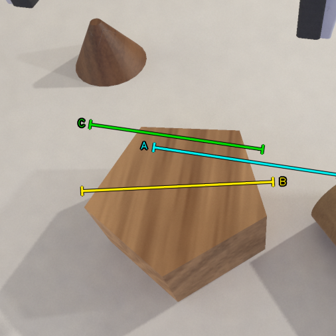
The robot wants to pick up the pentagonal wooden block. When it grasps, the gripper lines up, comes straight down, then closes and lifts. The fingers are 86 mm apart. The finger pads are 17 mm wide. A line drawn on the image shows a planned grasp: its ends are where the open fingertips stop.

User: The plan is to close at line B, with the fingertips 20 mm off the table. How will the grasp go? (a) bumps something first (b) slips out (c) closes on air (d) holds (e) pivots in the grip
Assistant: d
